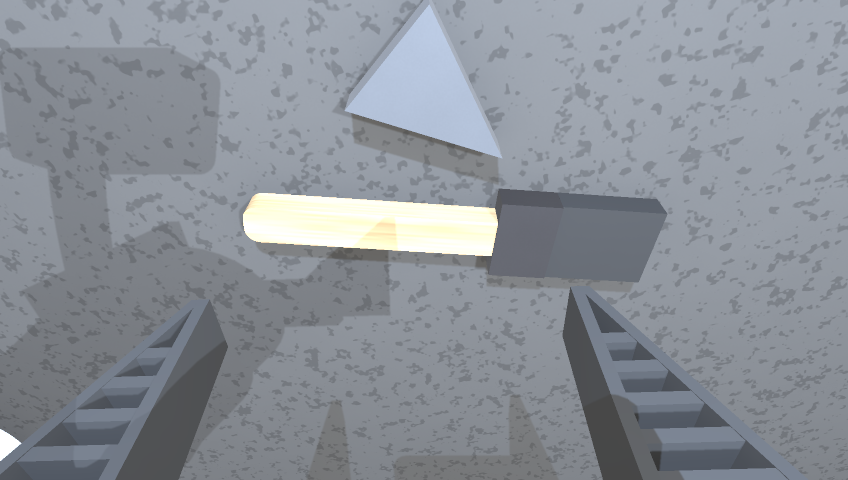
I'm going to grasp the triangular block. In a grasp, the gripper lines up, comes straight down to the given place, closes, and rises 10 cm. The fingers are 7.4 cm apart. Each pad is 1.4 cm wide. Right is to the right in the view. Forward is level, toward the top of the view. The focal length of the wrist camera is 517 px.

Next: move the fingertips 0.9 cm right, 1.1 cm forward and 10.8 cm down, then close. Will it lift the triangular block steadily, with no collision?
Yes

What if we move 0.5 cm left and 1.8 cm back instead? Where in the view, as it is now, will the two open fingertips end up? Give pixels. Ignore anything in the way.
[217, 379] and [532, 369]

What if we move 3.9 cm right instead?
[399, 323] and [748, 311]
